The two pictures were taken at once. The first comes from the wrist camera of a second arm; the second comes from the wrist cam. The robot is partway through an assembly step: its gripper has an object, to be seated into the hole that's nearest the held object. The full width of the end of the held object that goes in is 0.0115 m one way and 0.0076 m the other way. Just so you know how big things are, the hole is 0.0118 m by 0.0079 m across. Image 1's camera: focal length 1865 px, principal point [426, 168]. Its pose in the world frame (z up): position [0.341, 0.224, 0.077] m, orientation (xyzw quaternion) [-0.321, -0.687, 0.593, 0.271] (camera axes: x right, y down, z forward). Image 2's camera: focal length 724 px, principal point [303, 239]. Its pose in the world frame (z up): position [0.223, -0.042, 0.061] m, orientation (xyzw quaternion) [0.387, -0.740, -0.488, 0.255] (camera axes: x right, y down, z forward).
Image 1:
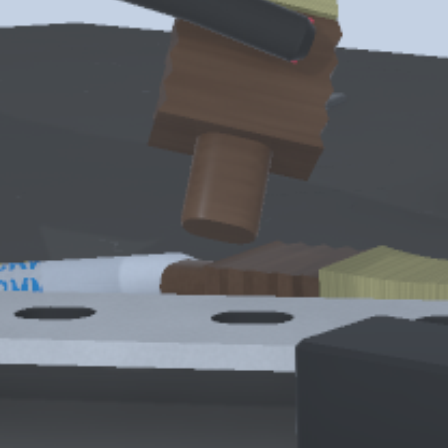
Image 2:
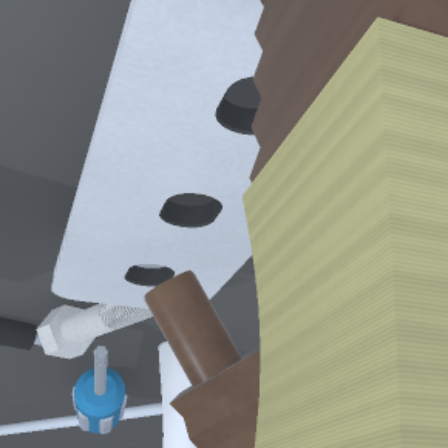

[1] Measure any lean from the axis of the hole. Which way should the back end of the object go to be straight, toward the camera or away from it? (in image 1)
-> Toward the camera, by 33°.
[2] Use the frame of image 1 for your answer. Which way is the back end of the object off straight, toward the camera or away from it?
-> Away from the camera, by 33°.
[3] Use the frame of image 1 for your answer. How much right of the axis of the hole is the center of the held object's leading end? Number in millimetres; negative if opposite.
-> -5
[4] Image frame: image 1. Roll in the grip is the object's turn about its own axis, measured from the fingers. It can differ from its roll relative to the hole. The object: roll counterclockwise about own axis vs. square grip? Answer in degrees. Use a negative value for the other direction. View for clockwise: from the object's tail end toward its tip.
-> -7
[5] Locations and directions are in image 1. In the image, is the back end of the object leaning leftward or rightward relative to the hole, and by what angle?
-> Rightward, 11°
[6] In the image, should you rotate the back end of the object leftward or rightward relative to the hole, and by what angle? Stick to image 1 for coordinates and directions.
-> Leftward, 11°
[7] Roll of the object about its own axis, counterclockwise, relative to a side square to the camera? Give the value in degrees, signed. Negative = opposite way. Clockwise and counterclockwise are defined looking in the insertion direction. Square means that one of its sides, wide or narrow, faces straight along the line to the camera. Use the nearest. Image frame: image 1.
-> 5
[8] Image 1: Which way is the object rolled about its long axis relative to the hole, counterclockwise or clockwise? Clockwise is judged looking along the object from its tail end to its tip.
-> counterclockwise
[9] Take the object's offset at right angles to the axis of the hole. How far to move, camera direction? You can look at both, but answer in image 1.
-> 2 mm away from the camera.
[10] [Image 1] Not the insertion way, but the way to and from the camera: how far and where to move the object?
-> 2 mm farther from the camera
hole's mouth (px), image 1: [252, 317]
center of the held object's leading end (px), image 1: [218, 231]
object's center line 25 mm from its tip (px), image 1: [246, 81]
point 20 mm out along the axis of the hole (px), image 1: [249, 184]
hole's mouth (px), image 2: [190, 211]
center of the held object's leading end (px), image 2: [168, 284]
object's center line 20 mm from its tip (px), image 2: [240, 412]
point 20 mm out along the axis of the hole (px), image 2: [181, 339]
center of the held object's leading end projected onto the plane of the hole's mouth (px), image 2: [175, 196]
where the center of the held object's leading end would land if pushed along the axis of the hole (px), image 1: [220, 322]
